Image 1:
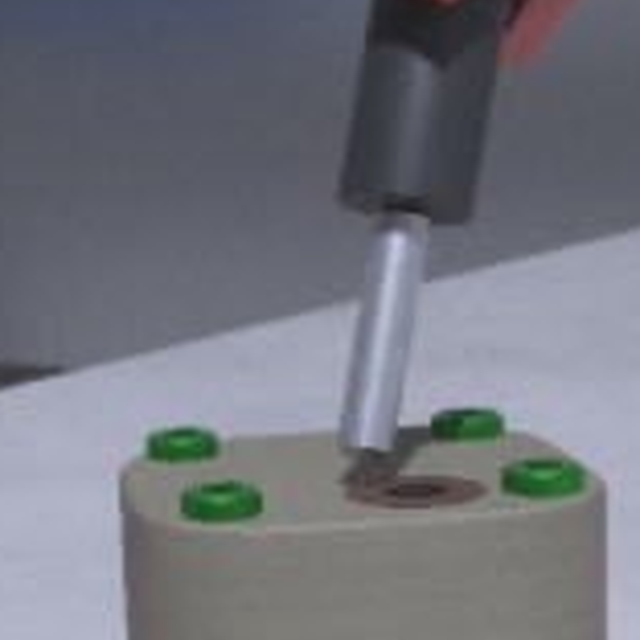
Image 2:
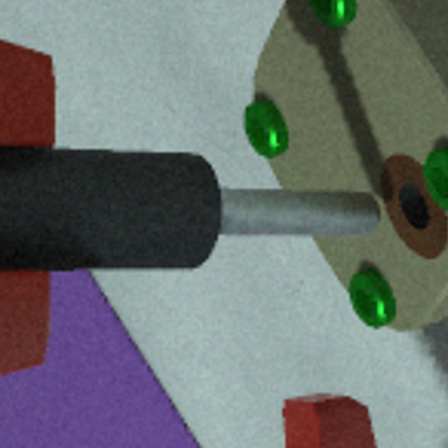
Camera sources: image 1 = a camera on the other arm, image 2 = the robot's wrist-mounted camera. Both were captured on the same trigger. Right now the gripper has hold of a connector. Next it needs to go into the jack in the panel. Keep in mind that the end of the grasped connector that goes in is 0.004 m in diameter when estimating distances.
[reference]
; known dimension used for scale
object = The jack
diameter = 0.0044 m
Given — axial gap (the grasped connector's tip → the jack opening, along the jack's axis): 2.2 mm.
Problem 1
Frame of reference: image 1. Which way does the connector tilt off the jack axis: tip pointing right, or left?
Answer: Left

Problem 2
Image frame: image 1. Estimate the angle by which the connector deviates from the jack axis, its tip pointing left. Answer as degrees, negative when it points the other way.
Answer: +11

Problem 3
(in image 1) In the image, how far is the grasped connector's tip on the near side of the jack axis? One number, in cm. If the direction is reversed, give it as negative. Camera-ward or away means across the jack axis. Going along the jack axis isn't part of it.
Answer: -0.13

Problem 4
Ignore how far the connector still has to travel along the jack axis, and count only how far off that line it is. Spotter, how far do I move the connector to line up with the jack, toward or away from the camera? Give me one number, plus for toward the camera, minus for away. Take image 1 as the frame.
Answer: +1.3 mm

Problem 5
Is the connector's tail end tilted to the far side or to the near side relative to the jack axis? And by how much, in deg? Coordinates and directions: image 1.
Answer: Far side, 18°

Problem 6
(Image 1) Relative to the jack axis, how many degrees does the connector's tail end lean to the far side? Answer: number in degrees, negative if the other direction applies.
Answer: +18

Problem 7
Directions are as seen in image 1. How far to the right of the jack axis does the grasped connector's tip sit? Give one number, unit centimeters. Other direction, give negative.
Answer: -0.36

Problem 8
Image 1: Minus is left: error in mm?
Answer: -3.6 mm
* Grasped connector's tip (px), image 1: [362, 457]
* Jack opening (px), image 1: [415, 491]
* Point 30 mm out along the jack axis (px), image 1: [404, 56]
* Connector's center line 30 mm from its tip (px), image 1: [431, 46]
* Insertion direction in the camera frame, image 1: [0.05, 0.98, 0.20]
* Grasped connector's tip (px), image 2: [370, 213]
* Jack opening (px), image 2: [414, 206]
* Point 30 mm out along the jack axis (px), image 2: [106, 331]
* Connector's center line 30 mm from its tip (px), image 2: [55, 209]
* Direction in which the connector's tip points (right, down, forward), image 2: [0.71, 0.03, 0.70]
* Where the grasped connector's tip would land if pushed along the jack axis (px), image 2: [391, 205]
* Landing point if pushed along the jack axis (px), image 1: [363, 488]
